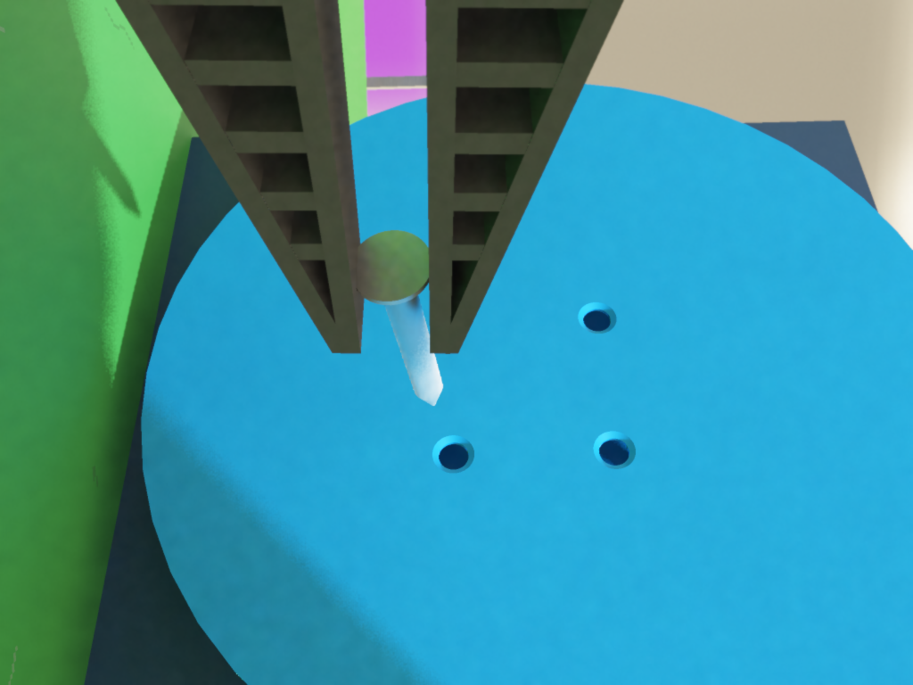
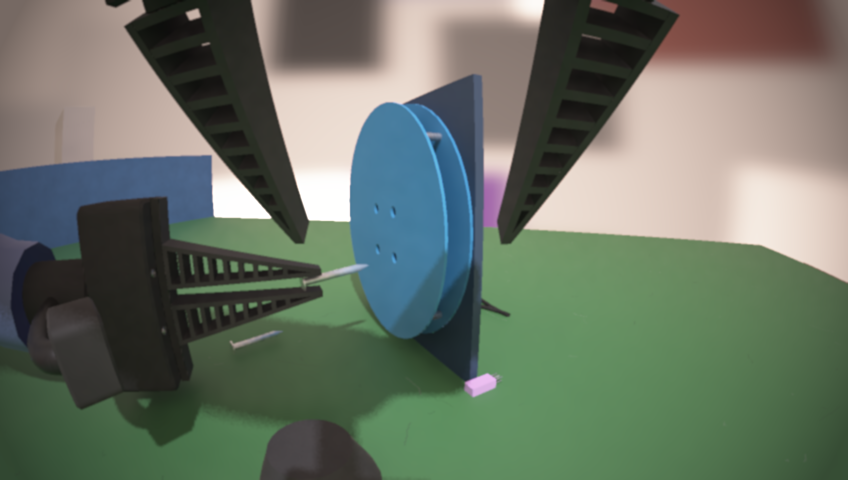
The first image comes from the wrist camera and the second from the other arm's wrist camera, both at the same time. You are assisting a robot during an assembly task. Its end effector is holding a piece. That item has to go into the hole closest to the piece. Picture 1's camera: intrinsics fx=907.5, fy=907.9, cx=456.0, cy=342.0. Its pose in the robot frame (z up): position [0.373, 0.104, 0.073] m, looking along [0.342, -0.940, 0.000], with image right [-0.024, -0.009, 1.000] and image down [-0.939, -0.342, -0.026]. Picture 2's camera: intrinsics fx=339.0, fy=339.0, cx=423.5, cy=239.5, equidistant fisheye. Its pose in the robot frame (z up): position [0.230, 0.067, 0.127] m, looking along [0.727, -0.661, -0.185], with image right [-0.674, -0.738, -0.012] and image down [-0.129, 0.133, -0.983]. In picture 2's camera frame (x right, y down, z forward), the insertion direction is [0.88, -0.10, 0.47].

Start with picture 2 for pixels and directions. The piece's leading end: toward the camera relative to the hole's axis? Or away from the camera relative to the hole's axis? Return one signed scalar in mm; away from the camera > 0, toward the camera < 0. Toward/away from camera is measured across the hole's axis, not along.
1.4

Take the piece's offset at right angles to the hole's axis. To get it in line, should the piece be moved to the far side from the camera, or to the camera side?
To the camera side, 1.4 mm.

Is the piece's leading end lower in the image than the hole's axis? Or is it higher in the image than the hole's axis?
lower

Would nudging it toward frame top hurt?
No

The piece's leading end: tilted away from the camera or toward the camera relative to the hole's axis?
away

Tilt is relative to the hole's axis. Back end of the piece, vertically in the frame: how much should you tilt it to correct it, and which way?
6.4°, up

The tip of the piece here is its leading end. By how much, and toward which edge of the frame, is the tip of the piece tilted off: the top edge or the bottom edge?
6.4° toward the top edge

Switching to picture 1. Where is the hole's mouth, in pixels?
[453, 454]

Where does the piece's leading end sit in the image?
[433, 403]

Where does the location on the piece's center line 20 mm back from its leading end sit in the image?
[418, 355]

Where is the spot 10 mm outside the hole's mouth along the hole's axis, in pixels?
[452, 430]

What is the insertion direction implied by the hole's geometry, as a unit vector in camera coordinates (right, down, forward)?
[0.01, 0.55, 0.83]

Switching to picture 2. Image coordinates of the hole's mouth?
[394, 257]

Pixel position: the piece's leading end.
[368, 265]

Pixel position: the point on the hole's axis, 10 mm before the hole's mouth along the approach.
[381, 259]

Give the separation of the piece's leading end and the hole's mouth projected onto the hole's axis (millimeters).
19.3

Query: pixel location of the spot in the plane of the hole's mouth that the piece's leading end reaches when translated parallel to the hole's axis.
[394, 261]

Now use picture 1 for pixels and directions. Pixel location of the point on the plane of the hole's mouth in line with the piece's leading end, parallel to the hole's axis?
[436, 452]
